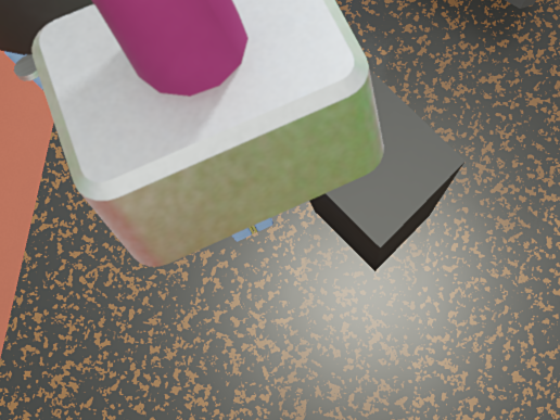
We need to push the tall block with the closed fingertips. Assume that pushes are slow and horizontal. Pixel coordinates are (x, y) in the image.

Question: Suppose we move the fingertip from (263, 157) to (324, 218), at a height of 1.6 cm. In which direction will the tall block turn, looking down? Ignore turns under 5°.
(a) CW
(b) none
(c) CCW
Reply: c
